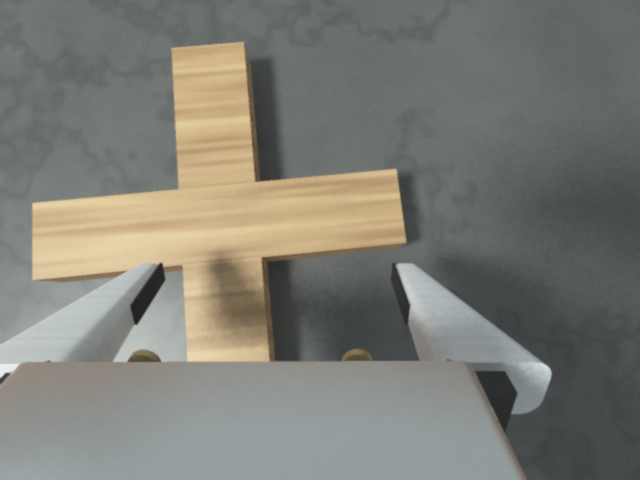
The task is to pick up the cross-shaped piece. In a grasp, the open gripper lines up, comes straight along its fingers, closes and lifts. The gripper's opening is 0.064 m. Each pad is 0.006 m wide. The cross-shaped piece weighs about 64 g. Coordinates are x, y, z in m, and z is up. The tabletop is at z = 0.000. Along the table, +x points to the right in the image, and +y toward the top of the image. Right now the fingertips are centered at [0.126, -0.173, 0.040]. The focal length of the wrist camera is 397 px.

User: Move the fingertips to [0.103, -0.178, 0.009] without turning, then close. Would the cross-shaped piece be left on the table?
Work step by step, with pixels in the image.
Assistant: Open fingertips: [130, 292] and [310, 292]
Their height above the table: 0.009 m
Way in: clear.
The fingers overlap it by 0.012 m from their tips.
Width at the pads: 0.026 m
Once gripped, the pads press on it head-on.
Weight: about 64 g
Center of mass: [224, 227]
The pads can hold that.
Answer: No
